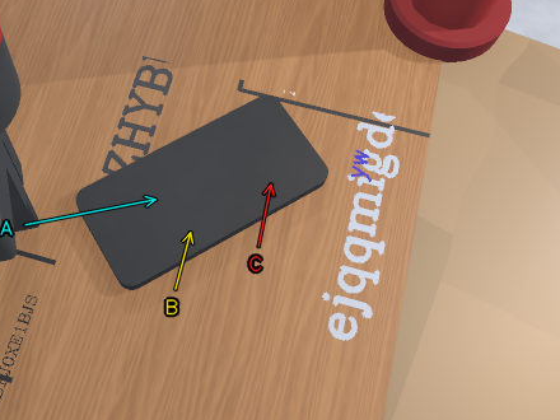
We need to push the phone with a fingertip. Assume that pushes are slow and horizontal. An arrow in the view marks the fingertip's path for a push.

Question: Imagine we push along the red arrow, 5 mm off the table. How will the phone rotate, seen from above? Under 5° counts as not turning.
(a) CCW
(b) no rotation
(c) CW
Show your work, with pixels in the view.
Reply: The push goes from (258, 246) to (270, 184).
In the view, it goes mostly up.
The center of mass is at (202, 187).
The push's line passes right of the center of mass.
Pushing up, right of the center of mass, turns it counterclockwise.
Answer: a
